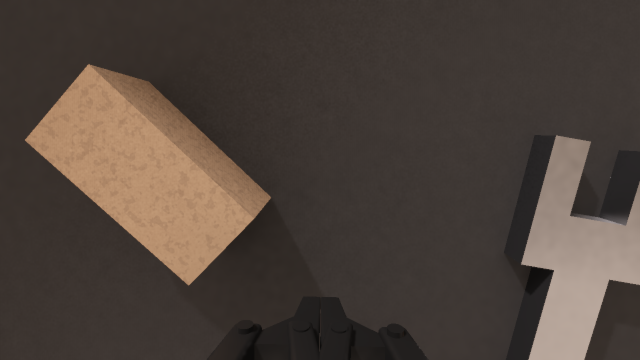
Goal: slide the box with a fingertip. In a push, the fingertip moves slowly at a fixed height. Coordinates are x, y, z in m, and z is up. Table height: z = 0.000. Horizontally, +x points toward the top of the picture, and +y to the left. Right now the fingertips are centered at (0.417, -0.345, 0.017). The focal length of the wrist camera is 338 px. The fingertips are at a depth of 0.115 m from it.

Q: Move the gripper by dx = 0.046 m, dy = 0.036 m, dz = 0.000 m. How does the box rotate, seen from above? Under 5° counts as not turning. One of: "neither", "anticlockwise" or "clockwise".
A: anticlockwise
